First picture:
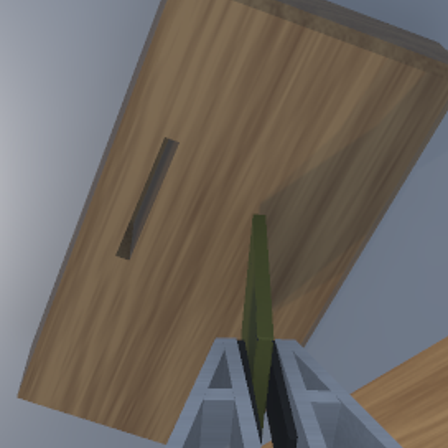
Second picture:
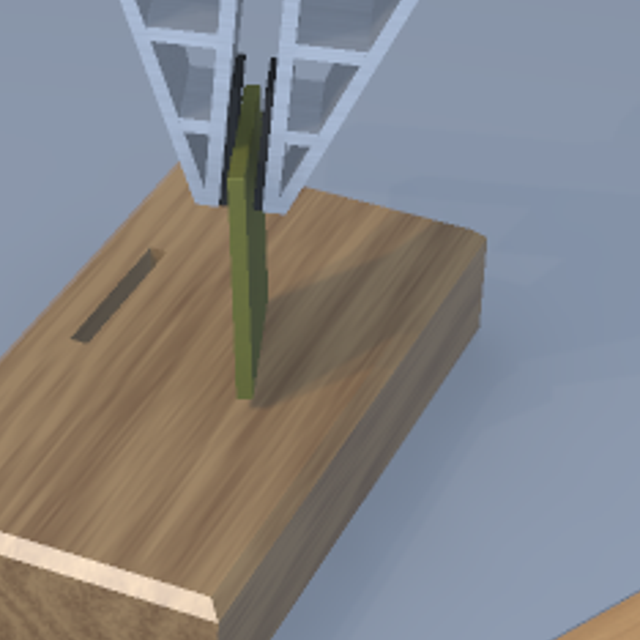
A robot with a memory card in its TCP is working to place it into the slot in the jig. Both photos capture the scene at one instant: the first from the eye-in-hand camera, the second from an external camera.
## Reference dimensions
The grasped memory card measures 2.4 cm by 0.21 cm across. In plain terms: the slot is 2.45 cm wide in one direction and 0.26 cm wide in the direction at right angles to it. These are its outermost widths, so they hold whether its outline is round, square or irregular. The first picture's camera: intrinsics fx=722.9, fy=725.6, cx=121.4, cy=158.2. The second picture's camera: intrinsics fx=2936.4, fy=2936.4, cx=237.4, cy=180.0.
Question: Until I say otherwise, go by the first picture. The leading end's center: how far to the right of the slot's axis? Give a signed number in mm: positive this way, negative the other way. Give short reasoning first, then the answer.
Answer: Leading end at (253, 275), slot at (146, 201)
Gap along the axis ≈ 1.8 mm
Pushed straight in, it lands at (252, 269)
Its miss has a component of 103.5 px right
Scale that way ≈ 5.87 px/mm
Offset = 103.5 / 5.87 = 17.6 mm
Final answer: 17.6
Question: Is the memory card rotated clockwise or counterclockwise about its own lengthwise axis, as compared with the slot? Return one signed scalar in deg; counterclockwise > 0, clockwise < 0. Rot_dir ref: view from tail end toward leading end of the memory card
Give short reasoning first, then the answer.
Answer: Across its leading end, its midline runs from (246, 274) to (259, 275)
Matched to the slot, that would run from (247, 272) to (258, 277)
So it's rolled about 19° counterclockwise
Final answer: 19
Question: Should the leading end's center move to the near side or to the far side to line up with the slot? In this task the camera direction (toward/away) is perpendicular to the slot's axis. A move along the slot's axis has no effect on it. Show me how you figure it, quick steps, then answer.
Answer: The first picture: leading end at (253, 275), slot at (146, 201)
The second picture: leading end at (252, 348), slot at (119, 294)
Let g be the gap along the axis, d the offset away from the first picture's camera, and s the offset to the right in the first picture
s ≈ 17.6 mm
In the first picture it looks 10.7 mm out along the axis: 0.5 g + 0.86 d - 0.13 s = 10.7
In the second picture it looks -6.7 mm out along the axis: 0.83 g - 0.56 d - 0.02 s = -6.7
Solving: g = 1.8 mm, d = 14.0 mm
Final answer: near side
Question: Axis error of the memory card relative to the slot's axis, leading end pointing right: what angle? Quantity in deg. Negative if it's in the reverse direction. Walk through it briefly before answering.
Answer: Leading end at (253, 275)
30 mm back along its center line: (256, 400)
If it were straight, that would be at (271, 405)
The difference has a component of 15.0 px left
At about 7.51 px/mm, that's 15.0 / 7.51 = 2.0 mm
Its tail end leans asin(2.0 / 30) = 4° that way, so its leading end points right
Final answer: 4
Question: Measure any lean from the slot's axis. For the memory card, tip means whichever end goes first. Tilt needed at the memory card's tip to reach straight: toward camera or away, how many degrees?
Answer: Toward, 2°
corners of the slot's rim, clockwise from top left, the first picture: (164, 137), (179, 142), (129, 260), (115, 255)
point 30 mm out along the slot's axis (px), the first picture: (135, 315)
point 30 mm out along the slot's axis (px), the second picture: (122, 98)
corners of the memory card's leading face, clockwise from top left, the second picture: (252, 298), (268, 298), (253, 400), (236, 400)
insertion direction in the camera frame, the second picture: [-0.03, 0.85, 0.52]
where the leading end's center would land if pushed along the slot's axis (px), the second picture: (252, 359)
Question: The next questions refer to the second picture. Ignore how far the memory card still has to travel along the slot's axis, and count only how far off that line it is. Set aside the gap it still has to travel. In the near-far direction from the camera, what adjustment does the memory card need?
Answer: Move it farther from the camera.
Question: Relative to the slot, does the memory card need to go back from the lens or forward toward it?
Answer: Back from the lens, 14.2 mm.
